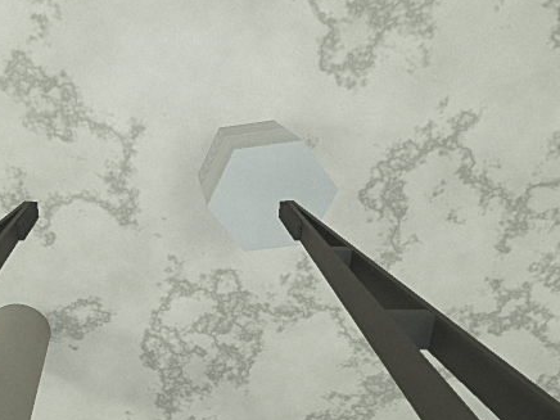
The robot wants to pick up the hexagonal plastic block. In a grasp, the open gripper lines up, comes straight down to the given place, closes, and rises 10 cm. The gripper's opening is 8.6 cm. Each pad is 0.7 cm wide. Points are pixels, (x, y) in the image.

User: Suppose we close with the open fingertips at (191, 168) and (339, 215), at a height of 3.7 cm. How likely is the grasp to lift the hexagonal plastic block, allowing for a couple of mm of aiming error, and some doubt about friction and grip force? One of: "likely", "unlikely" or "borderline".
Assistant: likely
